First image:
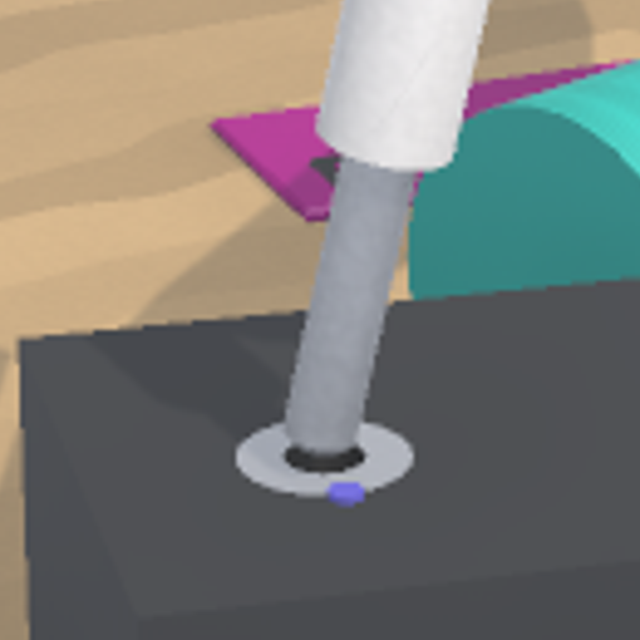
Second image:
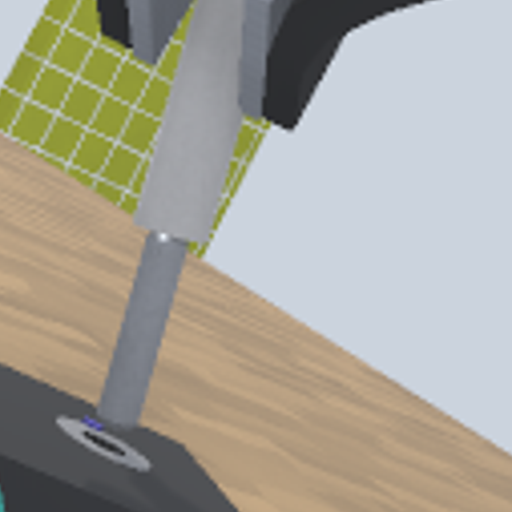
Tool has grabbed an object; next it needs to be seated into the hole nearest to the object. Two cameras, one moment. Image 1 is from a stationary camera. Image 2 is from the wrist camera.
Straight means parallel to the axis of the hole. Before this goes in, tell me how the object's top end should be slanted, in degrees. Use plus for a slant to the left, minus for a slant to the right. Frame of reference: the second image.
-12°
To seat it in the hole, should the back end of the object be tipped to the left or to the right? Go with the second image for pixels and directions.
right
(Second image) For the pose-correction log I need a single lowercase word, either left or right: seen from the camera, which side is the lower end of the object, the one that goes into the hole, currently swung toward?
right
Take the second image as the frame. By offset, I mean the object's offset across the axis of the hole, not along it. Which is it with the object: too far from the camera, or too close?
Too far from the camera, 2 mm.
